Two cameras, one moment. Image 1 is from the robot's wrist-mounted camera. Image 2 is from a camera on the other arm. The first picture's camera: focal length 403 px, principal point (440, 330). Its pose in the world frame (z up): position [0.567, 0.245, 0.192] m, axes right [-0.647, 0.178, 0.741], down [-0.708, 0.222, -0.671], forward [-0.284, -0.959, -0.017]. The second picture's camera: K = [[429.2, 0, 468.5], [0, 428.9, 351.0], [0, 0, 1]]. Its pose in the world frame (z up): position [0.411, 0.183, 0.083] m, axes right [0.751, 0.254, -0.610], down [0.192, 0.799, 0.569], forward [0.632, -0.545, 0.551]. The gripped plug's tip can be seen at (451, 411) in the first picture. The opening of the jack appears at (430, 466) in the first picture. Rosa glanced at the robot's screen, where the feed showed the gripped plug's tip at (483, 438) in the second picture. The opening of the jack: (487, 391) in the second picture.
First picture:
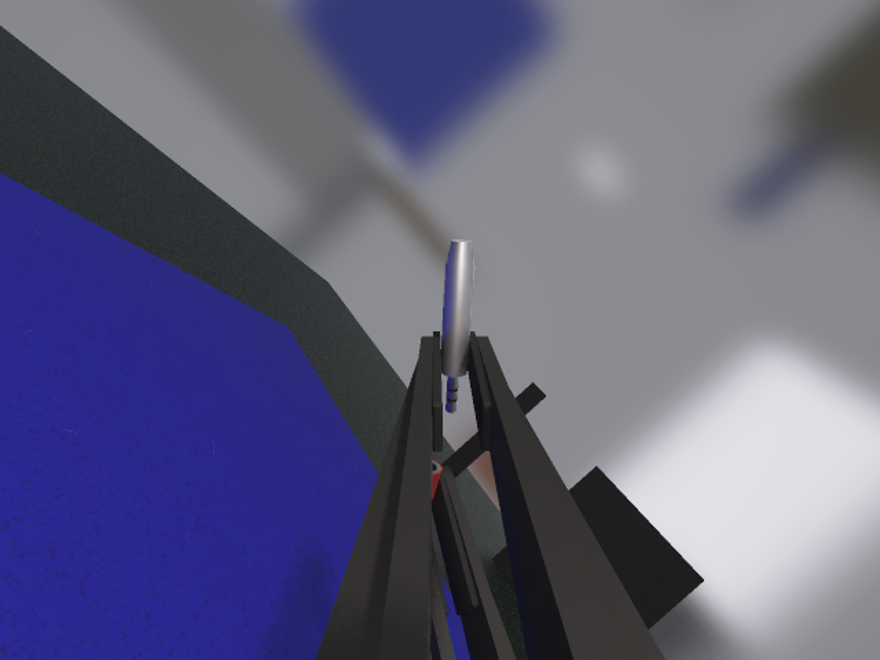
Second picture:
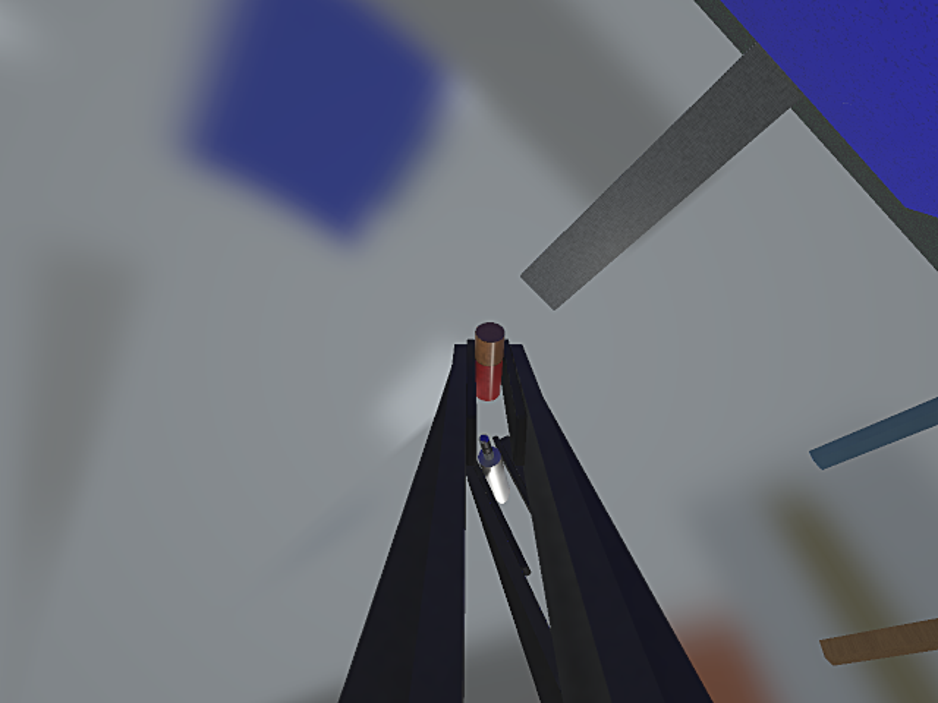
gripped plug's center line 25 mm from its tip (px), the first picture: (455, 337)
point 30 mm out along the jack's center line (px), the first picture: (453, 390)
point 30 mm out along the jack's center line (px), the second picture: (484, 445)
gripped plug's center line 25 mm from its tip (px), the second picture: (493, 469)
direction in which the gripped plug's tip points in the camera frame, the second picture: [-0.18, -0.63, -0.76]
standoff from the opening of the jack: 23.2 mm
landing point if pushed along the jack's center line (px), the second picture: (485, 394)
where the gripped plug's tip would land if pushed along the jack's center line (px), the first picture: (433, 469)
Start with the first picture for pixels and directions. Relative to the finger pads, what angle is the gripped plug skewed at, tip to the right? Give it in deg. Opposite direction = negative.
-3
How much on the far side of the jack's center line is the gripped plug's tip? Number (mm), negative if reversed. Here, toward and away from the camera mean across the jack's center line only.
-0.7
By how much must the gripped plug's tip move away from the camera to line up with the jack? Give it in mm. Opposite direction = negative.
+0.7
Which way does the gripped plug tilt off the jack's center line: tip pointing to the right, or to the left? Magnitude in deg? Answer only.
11° right
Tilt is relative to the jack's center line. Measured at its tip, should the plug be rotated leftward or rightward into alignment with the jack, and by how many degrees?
Leftward, 11°
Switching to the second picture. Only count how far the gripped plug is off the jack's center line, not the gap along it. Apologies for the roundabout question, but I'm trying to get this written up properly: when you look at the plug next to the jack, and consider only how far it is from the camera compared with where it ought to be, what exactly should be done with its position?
Move it farther from the camera
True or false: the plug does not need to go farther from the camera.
False
